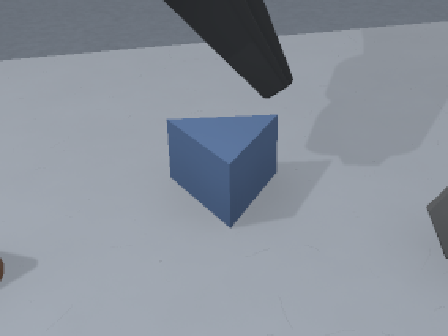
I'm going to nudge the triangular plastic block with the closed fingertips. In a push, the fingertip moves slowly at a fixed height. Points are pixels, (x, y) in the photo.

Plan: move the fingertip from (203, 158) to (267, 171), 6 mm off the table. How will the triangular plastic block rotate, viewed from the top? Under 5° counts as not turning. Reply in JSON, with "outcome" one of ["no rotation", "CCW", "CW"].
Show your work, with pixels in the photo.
In the photo, it goes mostly right.
The center of mass is at (225, 162). Projected to the push's height, it's at (225, 183).
The push's line passes above the center of mass.
Pushing right, above the center of mass, turns it clockwise.
Answer: {"outcome": "CW"}
